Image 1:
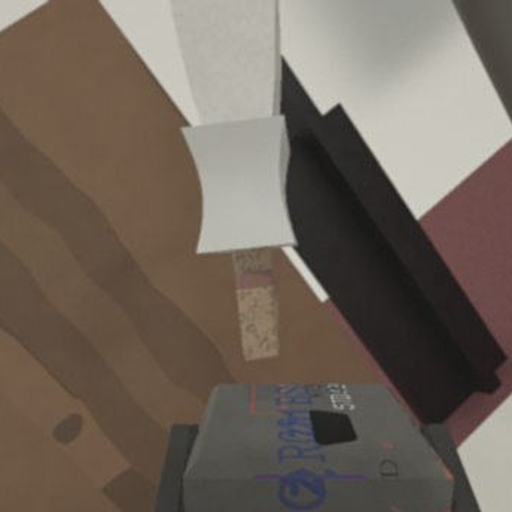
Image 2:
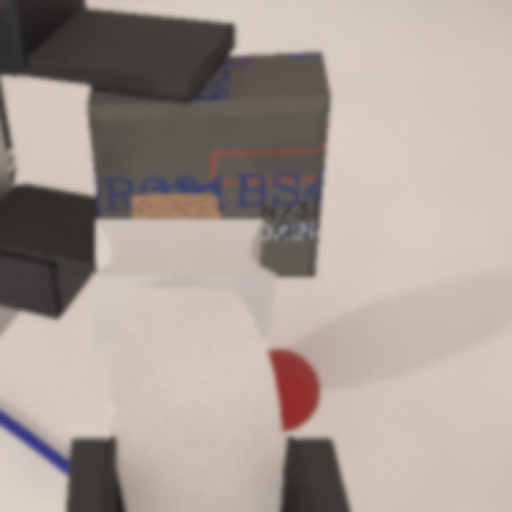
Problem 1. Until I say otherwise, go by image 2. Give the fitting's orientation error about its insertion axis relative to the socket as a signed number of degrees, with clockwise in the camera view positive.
3.8°

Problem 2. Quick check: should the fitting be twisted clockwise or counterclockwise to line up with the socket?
counterclockwise

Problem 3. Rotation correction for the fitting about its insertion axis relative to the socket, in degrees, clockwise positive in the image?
-3.8

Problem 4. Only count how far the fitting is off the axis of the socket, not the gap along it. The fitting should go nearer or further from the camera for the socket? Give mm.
Further, 10 mm.

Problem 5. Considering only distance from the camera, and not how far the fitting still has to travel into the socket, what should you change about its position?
Move it farther from the camera

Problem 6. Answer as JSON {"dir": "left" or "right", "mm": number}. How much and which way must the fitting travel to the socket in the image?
{"dir": "right", "mm": 1}

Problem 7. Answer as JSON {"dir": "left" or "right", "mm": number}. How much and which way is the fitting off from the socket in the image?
{"dir": "left", "mm": 1}

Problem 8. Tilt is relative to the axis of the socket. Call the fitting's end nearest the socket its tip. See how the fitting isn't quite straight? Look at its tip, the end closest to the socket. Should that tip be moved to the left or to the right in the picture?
Right

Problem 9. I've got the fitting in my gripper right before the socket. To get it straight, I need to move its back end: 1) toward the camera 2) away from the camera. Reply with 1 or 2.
2

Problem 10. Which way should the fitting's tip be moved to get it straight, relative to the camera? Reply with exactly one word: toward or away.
toward

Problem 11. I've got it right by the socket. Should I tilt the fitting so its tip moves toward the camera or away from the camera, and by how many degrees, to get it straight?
Tip toward the camera, 6.0°
